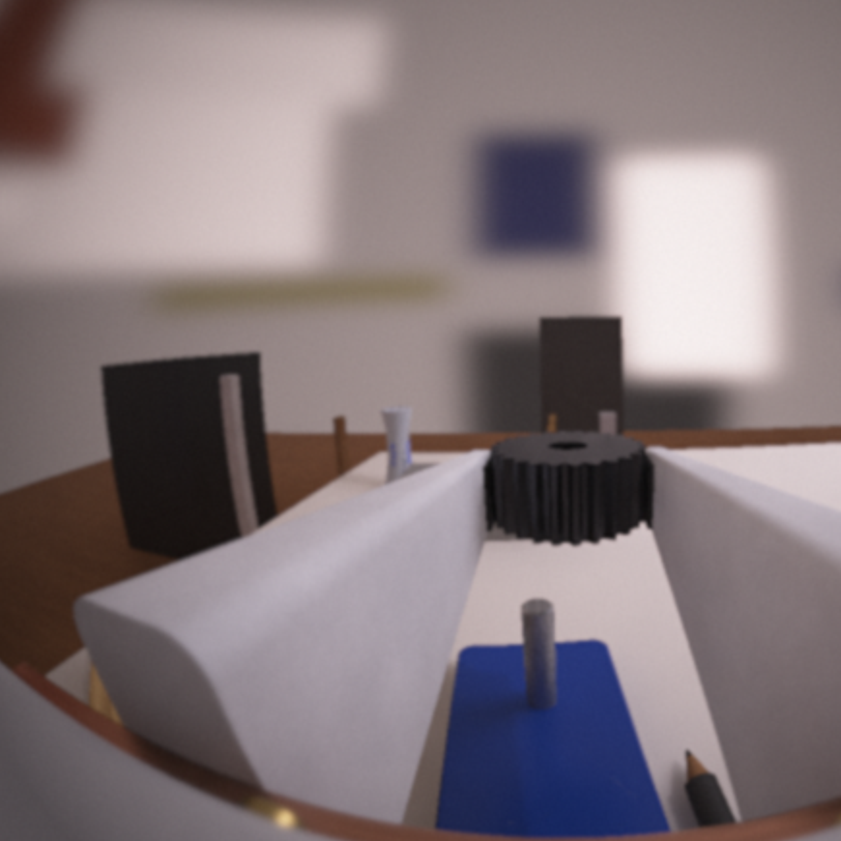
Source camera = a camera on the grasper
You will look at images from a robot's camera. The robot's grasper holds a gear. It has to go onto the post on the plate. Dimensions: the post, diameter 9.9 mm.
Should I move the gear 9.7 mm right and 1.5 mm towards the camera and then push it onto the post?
Not yet. That move goes the wrong way. Shift the gear 9.7 mm left and 1.5 mm towards the camera. Then push it straight on.
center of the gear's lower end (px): x=568, y=515
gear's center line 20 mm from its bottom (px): x=568, y=446
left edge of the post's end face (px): x=523, y=605
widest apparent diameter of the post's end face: 28 px
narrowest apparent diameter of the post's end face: 14 px
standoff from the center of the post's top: 28.0 mm
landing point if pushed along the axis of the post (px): x=569, y=601
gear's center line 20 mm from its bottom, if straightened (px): x=568, y=446
